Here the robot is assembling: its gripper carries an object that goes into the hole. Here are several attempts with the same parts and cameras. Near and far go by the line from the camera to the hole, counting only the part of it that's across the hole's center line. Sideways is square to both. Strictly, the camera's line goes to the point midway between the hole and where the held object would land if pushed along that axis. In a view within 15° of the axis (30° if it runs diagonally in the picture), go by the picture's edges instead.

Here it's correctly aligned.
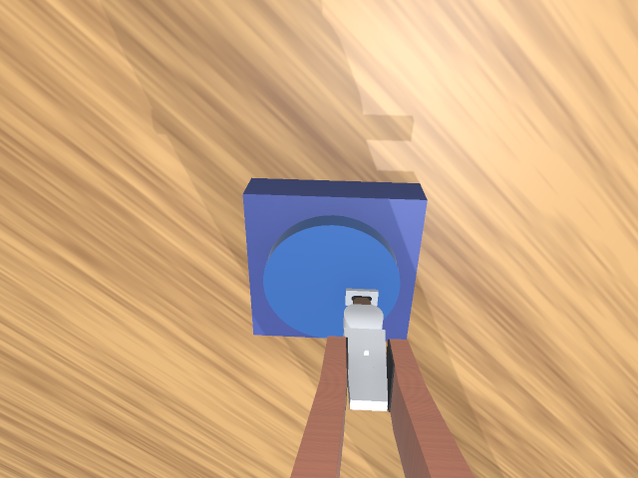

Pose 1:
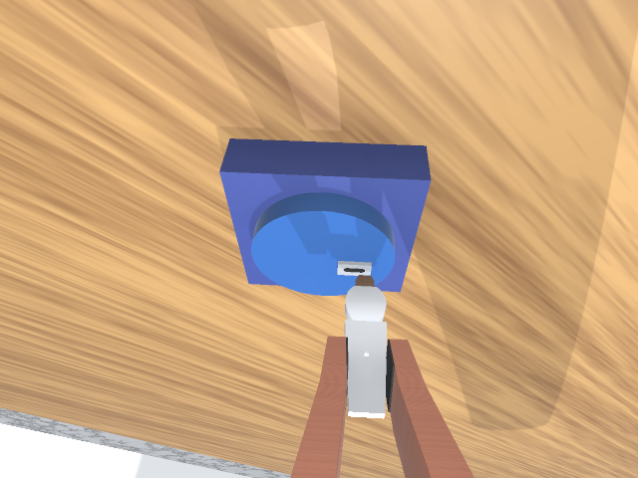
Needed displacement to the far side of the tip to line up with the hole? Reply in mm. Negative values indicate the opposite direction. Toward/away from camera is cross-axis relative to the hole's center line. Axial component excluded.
0
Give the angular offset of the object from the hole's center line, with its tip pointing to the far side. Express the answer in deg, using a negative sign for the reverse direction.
3
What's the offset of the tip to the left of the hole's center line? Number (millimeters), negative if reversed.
-5
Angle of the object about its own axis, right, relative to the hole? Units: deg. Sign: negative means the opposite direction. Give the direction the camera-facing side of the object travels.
0
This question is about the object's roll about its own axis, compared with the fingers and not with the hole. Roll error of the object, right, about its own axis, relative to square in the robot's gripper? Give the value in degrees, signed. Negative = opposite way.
0
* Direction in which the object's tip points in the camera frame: [0.06, -0.75, 0.66]

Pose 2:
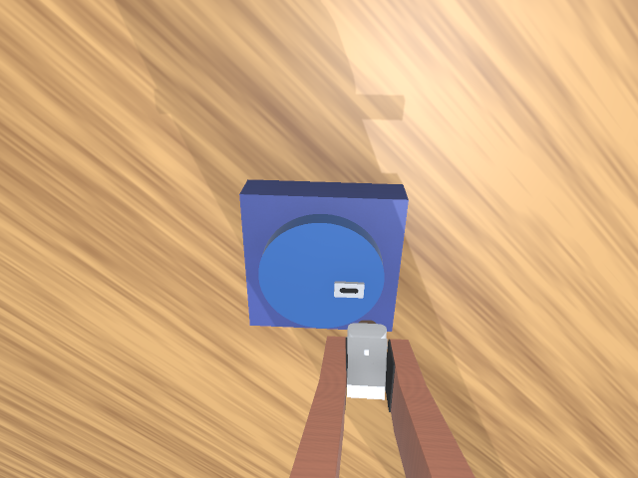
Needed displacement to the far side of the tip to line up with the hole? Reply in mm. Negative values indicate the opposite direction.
-6
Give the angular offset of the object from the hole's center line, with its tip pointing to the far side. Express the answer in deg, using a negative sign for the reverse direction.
17
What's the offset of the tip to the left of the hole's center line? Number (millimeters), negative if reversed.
-9
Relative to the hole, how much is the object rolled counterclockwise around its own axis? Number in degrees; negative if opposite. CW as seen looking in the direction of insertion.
3
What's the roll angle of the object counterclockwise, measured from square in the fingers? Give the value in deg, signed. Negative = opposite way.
2
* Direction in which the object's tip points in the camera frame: [0.12, -0.20, 0.97]

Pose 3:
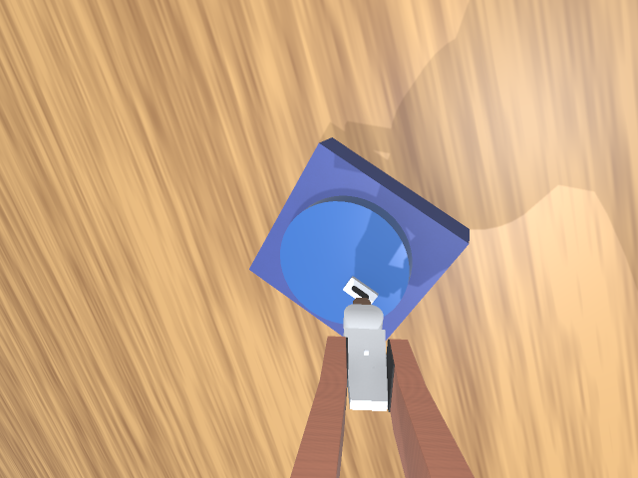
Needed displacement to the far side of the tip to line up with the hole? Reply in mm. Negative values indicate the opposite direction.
0
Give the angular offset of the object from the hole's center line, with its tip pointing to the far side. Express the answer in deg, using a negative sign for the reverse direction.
-1
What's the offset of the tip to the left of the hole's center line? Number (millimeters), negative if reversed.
-2
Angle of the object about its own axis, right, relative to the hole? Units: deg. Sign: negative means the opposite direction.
-28
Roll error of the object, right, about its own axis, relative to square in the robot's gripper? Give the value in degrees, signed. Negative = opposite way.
0
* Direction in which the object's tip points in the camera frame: [0.05, -0.48, 0.88]

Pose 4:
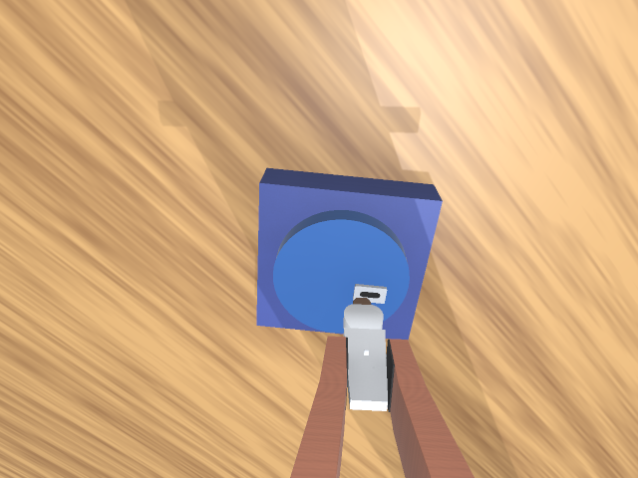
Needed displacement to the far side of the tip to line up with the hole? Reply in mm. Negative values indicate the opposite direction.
0
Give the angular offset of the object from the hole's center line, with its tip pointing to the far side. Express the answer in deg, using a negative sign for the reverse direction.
0
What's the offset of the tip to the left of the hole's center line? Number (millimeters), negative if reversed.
4
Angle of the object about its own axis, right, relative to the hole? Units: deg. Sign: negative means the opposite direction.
-4
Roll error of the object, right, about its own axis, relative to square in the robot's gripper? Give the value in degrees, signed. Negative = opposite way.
0
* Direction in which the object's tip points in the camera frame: [0.05, -0.48, 0.88]

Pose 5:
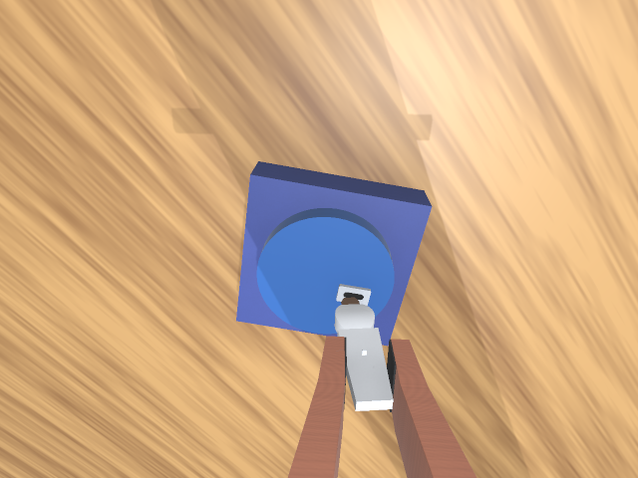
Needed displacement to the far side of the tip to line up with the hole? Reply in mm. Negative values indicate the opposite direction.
-1
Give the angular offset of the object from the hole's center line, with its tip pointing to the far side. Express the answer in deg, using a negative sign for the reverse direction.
-2
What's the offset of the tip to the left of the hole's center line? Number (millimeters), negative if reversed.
2
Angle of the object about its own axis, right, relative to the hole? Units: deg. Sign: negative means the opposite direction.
-9
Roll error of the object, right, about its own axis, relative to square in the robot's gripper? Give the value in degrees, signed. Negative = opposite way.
0
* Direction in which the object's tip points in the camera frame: [-0.08, -0.48, 0.87]

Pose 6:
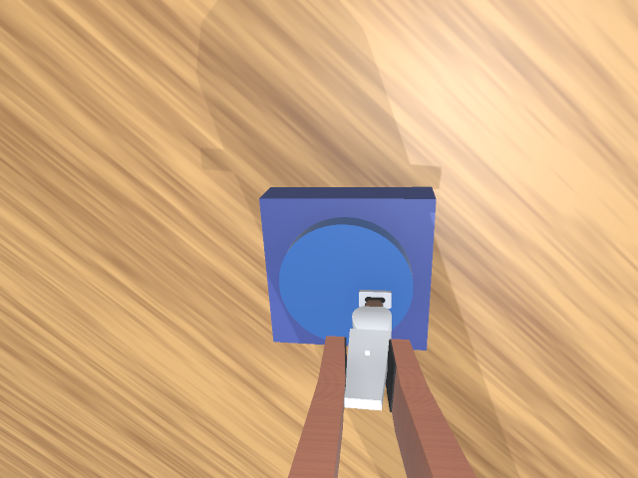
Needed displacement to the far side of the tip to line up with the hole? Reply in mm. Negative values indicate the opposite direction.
0
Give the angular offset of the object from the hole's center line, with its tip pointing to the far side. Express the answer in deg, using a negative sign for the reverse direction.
-5
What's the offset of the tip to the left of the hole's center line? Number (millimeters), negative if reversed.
0
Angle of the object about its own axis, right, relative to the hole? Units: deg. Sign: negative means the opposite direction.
-2
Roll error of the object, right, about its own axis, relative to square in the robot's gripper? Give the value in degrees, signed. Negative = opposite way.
-6
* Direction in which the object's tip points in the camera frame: [0.18, -0.45, 0.88]

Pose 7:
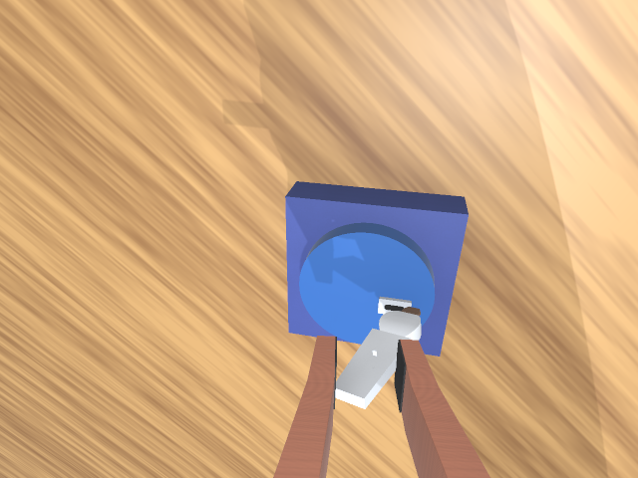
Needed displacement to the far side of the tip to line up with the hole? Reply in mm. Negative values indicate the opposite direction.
3
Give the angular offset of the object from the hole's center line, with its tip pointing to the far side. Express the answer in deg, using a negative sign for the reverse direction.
2
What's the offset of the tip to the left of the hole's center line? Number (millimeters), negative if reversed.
-10
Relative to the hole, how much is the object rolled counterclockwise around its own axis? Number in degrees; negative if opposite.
9
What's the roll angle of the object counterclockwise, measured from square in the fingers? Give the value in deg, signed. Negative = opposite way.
9
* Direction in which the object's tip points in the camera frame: [0.54, -0.39, 0.74]
